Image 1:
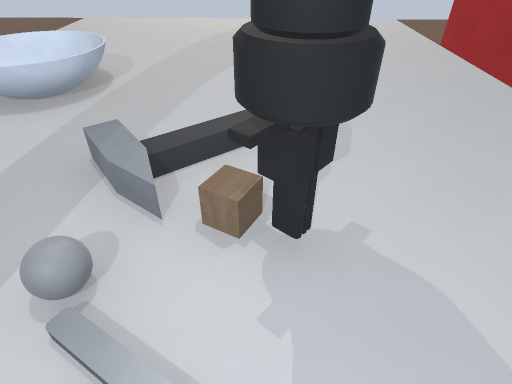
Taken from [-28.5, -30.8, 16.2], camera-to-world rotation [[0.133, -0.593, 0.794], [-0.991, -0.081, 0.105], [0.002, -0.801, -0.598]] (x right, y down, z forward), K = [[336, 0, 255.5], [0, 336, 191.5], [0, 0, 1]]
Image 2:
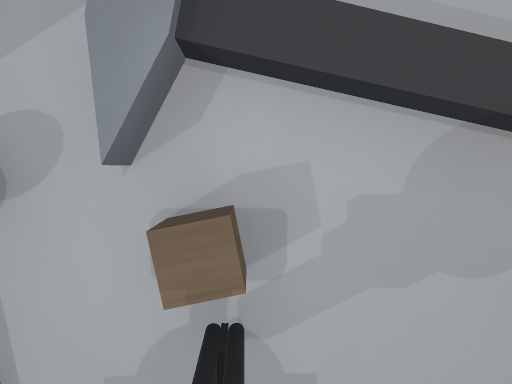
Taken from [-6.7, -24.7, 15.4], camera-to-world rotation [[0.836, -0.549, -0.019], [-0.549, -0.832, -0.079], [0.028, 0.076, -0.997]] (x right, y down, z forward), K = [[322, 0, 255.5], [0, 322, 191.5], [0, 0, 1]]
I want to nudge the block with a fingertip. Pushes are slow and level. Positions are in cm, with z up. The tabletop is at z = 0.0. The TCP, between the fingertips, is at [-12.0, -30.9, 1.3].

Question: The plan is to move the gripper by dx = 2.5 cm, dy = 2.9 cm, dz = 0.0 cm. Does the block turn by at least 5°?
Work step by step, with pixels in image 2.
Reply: The push goes from [225, 346] to [234, 264].
In image 2, it goes mostly up.
The center of mass is at [202, 251].
The push's line passes right of the center of mass.
Pushing up, right of the center of mass, turns it counterclockwise.
Answer: Yes.
